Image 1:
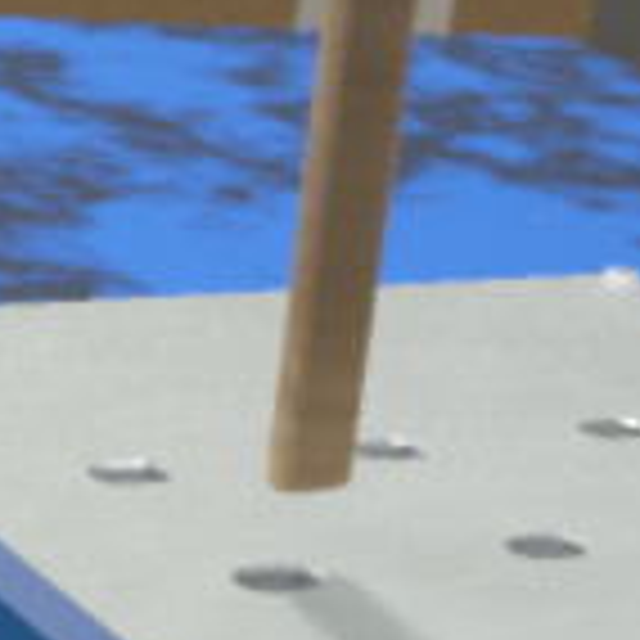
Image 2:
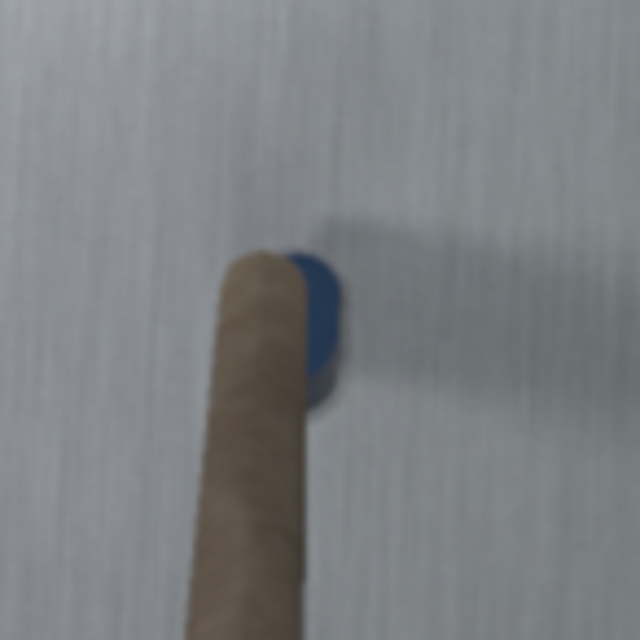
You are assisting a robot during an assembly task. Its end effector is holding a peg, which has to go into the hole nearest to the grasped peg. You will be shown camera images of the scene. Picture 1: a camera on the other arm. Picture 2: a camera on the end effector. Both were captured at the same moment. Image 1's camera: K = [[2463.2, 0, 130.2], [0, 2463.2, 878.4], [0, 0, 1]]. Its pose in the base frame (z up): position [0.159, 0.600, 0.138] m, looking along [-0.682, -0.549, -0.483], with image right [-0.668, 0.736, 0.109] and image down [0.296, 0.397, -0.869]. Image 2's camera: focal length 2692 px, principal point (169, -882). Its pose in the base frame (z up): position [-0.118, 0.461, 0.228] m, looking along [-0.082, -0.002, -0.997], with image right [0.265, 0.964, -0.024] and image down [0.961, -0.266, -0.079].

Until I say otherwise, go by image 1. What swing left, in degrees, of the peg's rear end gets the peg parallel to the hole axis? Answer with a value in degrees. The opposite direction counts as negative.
-1

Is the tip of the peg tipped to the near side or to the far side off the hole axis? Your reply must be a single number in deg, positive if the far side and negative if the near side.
-1

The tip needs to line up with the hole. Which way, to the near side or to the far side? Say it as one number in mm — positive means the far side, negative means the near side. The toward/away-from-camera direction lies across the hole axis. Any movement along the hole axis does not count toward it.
-4

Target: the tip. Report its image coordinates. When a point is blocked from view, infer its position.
(307, 485)

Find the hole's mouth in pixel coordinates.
(279, 577)

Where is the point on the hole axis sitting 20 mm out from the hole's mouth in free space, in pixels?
(305, 406)

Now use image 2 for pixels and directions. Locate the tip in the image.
(263, 328)

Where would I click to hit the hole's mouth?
(297, 335)

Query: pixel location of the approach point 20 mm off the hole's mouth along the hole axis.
(305, 456)

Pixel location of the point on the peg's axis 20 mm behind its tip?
(256, 454)

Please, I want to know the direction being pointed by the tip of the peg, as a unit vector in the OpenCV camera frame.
[0.05, 0.08, 1.00]

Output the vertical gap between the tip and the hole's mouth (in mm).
10

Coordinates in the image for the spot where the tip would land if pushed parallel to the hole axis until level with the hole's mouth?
(262, 276)

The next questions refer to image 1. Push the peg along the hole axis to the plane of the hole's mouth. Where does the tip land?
(295, 565)
